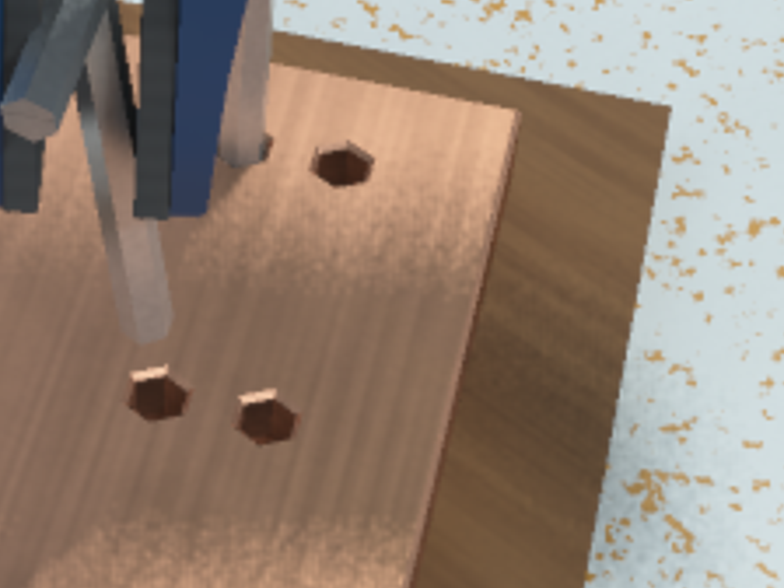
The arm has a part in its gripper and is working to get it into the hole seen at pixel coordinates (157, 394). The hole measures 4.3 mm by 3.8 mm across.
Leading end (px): (147, 326)
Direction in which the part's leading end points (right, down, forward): [0.11, 0.74, 0.66]
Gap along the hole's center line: 10.7 mm
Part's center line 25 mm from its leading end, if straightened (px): (159, 45)
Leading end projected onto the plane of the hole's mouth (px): (142, 433)
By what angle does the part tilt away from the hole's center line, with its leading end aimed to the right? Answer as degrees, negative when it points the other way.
8
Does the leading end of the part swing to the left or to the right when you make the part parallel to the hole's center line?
Left
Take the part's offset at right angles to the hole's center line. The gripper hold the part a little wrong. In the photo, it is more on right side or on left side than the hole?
Left side
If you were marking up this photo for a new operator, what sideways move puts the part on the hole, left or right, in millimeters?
Right, 0.9 mm
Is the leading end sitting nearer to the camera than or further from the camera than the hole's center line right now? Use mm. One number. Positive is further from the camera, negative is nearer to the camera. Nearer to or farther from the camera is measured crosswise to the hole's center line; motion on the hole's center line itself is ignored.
-3.5
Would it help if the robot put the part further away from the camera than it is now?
Yes
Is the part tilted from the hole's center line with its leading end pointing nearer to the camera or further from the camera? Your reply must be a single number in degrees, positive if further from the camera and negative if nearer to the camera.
3
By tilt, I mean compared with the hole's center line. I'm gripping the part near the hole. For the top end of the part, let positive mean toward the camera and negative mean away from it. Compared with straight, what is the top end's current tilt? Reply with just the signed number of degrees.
3
